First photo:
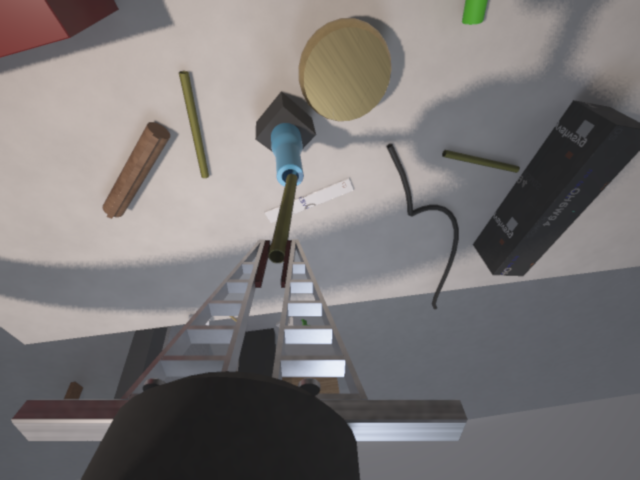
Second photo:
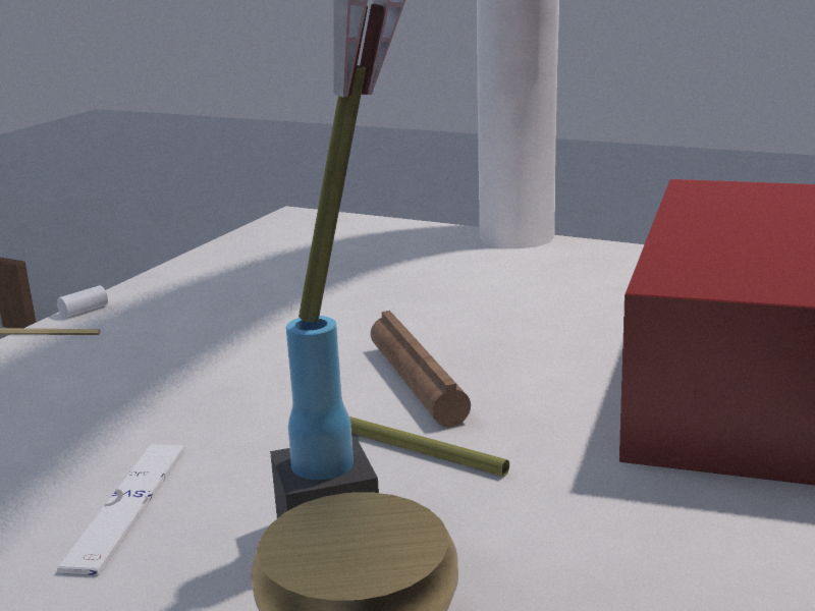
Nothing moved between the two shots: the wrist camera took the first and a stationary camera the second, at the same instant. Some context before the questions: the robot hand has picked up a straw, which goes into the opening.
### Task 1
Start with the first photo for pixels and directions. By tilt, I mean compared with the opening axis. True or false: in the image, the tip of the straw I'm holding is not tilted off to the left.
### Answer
True
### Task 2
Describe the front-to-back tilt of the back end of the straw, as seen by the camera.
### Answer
Leaning toward the camera
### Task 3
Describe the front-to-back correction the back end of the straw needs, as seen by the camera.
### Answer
Leaning away from the camera
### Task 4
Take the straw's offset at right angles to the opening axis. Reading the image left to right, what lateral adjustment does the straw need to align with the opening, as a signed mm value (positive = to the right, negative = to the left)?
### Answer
-1.1 mm
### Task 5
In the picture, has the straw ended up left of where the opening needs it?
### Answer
No
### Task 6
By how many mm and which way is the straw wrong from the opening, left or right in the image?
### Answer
1.1 mm right
